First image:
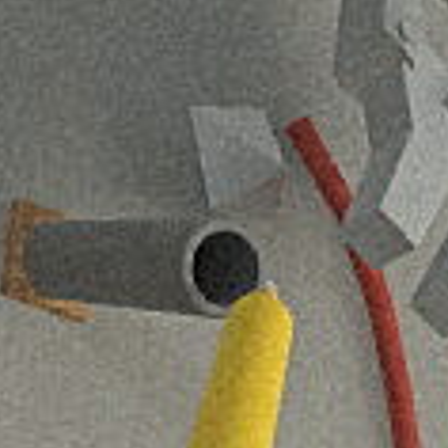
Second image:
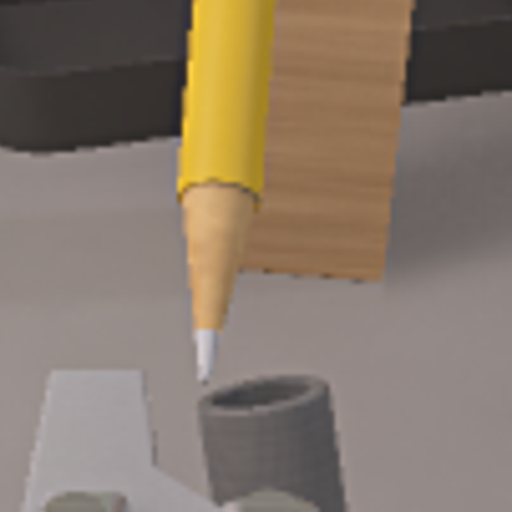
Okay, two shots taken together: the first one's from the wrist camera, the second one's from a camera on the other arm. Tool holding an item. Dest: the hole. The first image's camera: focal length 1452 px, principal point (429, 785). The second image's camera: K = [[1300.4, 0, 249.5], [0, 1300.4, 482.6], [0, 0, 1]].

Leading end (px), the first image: (269, 284)
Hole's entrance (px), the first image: (226, 269)
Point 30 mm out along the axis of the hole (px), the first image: (314, 273)
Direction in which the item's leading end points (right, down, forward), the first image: [-0.02, -0.57, 0.82]
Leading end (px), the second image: (204, 380)
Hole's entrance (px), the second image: (262, 392)
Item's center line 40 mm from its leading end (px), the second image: (230, 58)
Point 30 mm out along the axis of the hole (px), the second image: (220, 120)
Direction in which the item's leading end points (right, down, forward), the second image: [-0.07, 0.97, -0.24]
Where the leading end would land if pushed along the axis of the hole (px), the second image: (209, 405)
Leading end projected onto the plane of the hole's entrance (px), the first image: (261, 283)
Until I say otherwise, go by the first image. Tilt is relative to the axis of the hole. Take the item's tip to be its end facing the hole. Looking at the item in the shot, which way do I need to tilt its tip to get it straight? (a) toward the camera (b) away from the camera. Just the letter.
a
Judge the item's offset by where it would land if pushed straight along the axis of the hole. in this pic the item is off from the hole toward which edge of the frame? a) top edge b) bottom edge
b
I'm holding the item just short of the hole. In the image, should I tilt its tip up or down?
Down
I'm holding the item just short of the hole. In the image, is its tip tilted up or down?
Up
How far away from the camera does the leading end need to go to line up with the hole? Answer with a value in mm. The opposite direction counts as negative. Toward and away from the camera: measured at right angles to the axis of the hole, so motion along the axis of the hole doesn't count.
-6.3
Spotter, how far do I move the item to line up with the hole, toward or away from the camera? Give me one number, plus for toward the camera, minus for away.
+6.3 mm
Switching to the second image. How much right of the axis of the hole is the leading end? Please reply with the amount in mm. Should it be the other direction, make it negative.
-6.1
